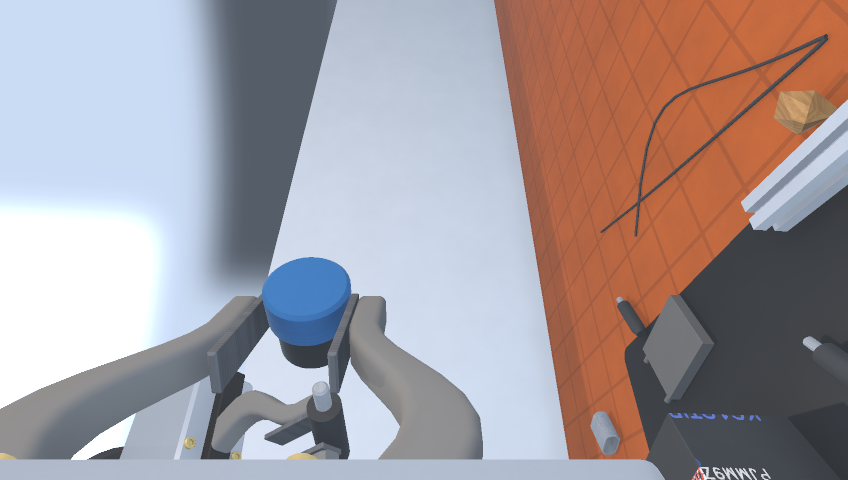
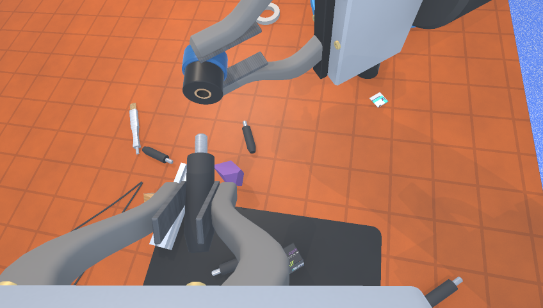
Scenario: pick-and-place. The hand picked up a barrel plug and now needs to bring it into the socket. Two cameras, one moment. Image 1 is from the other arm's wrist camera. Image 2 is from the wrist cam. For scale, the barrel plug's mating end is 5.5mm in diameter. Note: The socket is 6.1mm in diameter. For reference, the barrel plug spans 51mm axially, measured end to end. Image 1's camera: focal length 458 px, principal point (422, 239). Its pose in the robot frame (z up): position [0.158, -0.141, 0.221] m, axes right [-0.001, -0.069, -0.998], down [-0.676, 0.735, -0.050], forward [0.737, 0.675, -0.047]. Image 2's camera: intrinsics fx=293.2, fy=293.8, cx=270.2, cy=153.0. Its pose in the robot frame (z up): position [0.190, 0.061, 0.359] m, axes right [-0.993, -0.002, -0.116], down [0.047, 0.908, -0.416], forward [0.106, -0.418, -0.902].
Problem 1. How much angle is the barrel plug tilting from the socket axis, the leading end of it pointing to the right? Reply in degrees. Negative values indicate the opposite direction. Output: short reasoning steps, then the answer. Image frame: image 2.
Leading end at (201, 135)
50 mm back along its center line: (199, 249)
If it were straight, that would be at (191, 249)
The difference has a component of 7.1 px to the right
At about 2.62 px/mm, that's 7.1 / 2.62 = 2.7 mm
Its rear end leans asin(2.7 / 50) = 3° that way, so its leading end points to the left
Final answer: -3

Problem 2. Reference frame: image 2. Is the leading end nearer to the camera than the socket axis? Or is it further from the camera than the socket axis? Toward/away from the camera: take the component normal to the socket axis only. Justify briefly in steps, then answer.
Image 2: leading end at (201, 135), socket at (202, 93)
Image 1: leading end at (319, 387), socket at (315, 340)
Let g be the gap along the axis, d the offset away from image 2's camera, and s the offset to the right in image 2
s ≈ 0.9 mm
In image 2 it looks 18.6 mm out along the axis: 0.82 g + 0.57 d = 18.6
In image 1 it looks -1.0 mm across the axis (right is positive): 1.0 d + 0.07 s = -1.0
Solving: g = 23.4 mm, d = -1.1 mm
Final answer: nearer

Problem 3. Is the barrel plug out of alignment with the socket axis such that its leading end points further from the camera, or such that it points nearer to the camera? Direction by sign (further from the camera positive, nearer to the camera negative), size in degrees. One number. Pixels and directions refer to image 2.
-1

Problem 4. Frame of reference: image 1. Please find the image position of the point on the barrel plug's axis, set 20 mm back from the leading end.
(327, 419)

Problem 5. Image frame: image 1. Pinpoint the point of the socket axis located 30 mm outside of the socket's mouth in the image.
(324, 394)

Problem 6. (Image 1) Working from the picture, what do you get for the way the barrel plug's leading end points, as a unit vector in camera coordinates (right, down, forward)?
[0.01, -0.78, -0.63]

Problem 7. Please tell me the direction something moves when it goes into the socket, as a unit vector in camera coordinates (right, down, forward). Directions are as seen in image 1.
[0.06, -0.75, -0.66]

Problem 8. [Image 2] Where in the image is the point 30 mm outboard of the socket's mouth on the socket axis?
(198, 148)

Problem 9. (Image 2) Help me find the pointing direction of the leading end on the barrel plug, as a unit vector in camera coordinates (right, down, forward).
[-0.07, -0.92, 0.37]

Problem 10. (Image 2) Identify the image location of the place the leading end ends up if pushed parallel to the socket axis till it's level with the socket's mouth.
(205, 92)

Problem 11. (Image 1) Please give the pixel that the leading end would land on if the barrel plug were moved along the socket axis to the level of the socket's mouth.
(312, 343)
